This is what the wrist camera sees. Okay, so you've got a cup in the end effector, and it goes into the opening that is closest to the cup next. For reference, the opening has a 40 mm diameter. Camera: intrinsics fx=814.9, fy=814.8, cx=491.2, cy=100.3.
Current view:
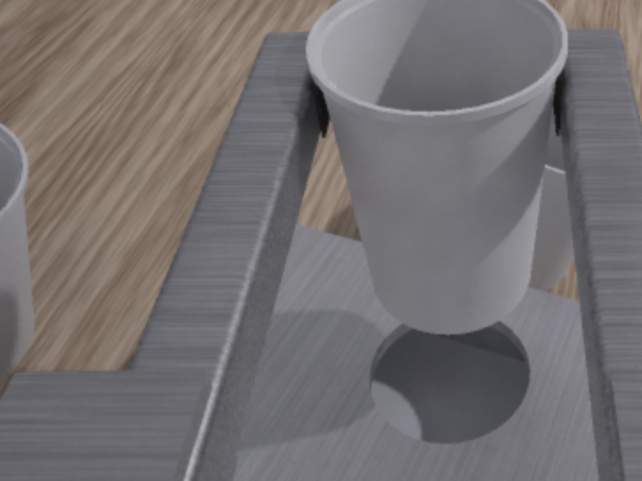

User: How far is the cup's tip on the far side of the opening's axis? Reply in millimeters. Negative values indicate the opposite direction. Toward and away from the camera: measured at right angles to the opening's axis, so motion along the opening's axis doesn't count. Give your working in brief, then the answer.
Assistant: Tip at (451, 269), opening at (450, 370)
Gap along the axis ≈ 30.0 mm
Pushed straight in, it lands at (456, 352)
Its miss has a component of 17.5 px away from the camera
Scale that way ≈ 3.29 px/mm
Offset = 17.5 / 3.29 = 5.3 mm
Answer: 5.3
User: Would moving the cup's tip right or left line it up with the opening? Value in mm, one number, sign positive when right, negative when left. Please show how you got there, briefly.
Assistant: Tip at (451, 269), opening at (450, 370)
Gap along the axis ≈ 30.0 mm
Pushed straight in, it lands at (456, 352)
Its miss has a component of 7.8 px right
Scale that way ≈ 3.98 px/mm
Offset = 7.8 / 3.98 = 2.0 mm
Answer: -2.0
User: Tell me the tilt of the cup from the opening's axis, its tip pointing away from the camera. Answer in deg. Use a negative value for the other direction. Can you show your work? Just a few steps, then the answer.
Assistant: If it were straight, the cup would be seen about 44° from end-on
It's seen about 42° from end-on
Its back end leans 44 - 42 = 2° toward the camera, so its tip points away from the camera
Answer: 2
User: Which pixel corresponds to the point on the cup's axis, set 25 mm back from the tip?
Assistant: (447, 191)
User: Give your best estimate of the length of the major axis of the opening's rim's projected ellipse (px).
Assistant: 161
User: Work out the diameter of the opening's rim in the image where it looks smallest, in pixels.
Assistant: 134
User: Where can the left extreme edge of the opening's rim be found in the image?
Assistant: (369, 377)
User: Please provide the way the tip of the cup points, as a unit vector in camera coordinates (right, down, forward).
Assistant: [0.01, 0.80, 0.60]
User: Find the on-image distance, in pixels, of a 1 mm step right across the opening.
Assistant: 4.0
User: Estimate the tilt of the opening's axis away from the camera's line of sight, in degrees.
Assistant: 37
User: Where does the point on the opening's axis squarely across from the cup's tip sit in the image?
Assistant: (444, 287)
